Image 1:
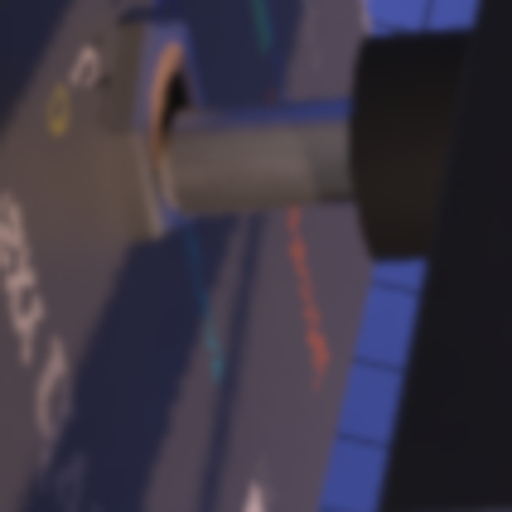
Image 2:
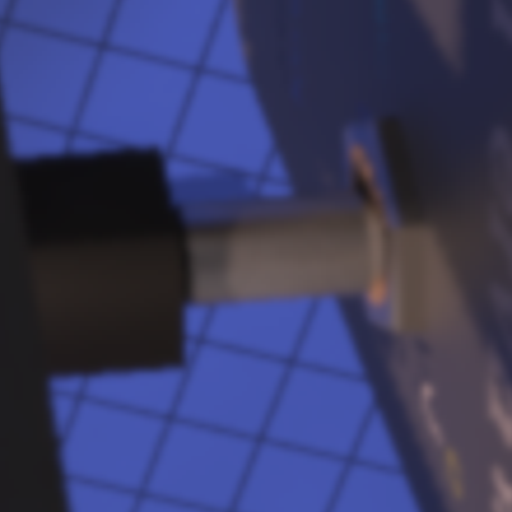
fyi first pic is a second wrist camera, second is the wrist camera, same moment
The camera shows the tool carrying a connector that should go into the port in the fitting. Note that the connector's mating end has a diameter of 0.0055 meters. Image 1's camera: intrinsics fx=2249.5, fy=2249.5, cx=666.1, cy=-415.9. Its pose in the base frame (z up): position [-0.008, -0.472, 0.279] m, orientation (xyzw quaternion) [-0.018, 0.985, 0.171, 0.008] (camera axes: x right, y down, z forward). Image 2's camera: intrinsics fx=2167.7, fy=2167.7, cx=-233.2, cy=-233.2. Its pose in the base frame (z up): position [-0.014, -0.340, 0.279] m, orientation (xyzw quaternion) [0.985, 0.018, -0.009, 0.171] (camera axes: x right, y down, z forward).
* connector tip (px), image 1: [169, 164]
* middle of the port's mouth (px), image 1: [175, 125]
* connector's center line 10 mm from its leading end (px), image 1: [355, 149]
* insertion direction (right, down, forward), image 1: [-0.99, 0.09, 0.06]
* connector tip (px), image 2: [376, 239]
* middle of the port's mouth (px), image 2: [367, 224]
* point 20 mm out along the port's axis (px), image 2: [1, 252]
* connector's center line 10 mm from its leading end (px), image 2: [187, 254]
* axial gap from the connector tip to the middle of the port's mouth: 0 mm
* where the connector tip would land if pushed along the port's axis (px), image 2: [378, 239]
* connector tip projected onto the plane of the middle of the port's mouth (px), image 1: [166, 164]
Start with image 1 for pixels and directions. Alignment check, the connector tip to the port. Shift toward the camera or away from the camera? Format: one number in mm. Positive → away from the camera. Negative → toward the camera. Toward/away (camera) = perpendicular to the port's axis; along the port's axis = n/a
2
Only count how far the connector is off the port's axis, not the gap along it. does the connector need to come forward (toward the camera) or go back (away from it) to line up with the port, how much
back, 2 mm
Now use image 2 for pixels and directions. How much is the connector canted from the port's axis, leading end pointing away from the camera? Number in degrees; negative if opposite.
0
